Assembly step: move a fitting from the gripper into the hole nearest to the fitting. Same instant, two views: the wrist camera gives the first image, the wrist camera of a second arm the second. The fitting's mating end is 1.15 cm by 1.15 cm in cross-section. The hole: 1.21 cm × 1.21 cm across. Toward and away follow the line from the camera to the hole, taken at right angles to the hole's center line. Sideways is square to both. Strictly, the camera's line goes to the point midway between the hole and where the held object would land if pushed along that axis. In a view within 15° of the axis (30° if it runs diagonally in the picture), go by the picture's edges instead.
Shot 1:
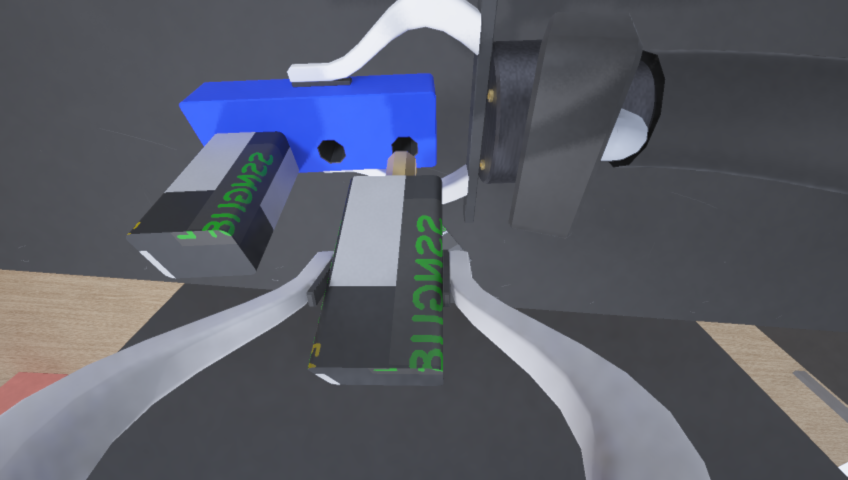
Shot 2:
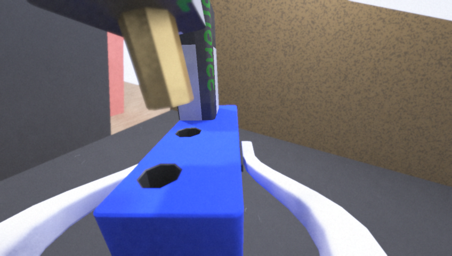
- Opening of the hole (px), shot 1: (404, 148)
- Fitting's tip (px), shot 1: (402, 161)
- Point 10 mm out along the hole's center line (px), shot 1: (404, 160)
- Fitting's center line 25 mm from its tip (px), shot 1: (398, 207)
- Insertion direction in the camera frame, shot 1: [-0.04, -0.73, 0.68]
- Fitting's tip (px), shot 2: (171, 104)
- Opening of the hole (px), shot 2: (160, 174)
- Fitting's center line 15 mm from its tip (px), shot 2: (154, 44)
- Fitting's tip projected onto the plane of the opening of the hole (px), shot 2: (182, 174)
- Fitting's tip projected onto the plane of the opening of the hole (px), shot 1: (403, 135)
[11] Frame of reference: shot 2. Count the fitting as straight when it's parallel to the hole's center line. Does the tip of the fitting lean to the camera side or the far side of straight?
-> It leans to the camera side, by 7°.
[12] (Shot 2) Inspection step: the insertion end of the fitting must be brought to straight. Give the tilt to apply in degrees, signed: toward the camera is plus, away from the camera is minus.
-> -7°
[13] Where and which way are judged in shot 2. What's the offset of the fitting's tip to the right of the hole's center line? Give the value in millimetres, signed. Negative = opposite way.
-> +6.5
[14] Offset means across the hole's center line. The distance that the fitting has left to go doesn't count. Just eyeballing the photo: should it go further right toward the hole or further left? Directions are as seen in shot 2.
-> It should go further left.
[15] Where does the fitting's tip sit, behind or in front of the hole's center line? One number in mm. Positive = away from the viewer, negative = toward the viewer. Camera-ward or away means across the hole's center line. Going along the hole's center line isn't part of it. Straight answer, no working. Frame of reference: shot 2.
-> -3.0
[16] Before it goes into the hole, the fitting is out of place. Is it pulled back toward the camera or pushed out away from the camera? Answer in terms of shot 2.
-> Pulled back
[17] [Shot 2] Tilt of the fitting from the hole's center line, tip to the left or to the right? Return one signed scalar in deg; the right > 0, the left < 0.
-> +6
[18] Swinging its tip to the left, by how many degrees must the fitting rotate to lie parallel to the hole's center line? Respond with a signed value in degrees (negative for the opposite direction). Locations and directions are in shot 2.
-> +6
